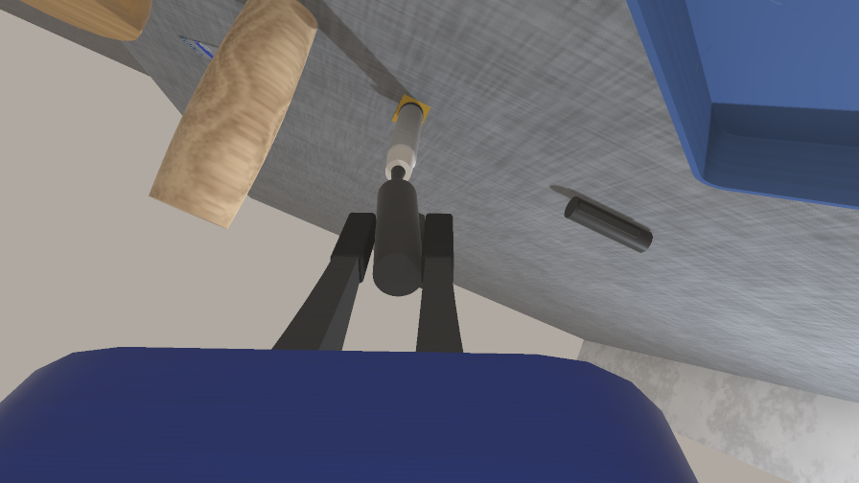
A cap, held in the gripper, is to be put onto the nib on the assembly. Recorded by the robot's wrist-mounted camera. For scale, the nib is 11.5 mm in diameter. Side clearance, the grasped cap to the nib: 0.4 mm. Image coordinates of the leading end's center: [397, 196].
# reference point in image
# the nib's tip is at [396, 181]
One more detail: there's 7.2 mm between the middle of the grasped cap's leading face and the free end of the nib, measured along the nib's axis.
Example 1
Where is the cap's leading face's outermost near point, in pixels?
[401, 178]
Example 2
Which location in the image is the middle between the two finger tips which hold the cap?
[400, 225]
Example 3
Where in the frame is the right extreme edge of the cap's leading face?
[416, 200]
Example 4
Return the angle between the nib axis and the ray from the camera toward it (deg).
22°
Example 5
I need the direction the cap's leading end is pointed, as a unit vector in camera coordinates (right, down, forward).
[-0.06, -0.48, 0.88]
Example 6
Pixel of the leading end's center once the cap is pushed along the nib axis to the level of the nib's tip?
[398, 189]
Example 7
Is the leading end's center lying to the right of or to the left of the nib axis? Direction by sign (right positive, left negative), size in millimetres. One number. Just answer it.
1.5
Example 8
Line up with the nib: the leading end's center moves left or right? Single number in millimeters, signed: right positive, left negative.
-1.5
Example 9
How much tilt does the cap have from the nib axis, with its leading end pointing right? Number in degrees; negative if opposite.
-5
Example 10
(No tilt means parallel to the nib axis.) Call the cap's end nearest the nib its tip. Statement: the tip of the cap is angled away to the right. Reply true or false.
false
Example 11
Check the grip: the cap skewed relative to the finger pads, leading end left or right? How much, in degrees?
left, 5°
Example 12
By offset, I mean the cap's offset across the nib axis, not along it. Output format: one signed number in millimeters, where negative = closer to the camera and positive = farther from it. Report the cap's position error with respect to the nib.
2.6
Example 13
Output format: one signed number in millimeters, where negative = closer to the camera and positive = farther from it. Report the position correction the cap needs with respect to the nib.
-2.6
